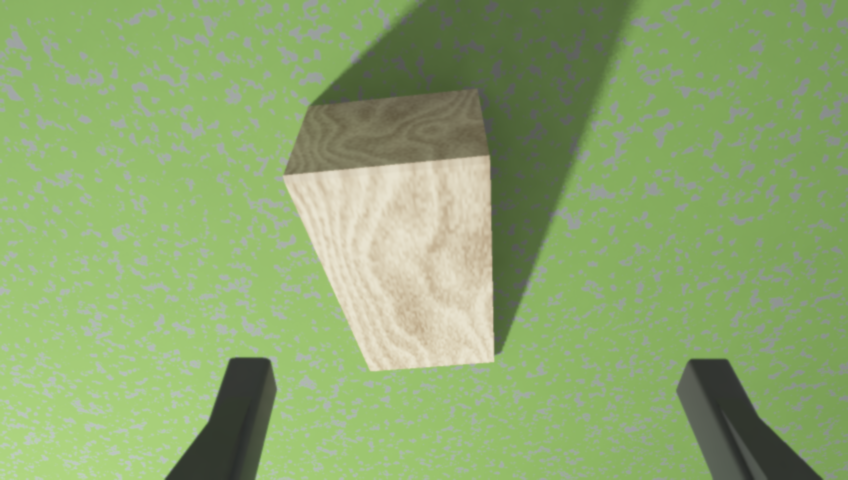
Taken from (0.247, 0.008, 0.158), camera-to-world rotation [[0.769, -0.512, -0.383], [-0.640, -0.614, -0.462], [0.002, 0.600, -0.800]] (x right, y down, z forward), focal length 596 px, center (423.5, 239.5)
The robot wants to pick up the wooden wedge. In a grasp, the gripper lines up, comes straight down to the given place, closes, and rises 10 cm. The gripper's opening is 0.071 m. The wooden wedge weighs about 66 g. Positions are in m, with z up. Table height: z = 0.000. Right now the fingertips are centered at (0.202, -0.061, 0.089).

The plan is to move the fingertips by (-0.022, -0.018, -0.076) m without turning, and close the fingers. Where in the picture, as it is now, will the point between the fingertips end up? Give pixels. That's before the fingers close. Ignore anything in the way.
(435, 240)

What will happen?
It's held firmly, and lifts cleanly.

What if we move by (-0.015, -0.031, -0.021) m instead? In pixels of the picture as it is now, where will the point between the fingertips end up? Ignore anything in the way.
(499, 398)

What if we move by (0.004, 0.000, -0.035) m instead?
(480, 243)
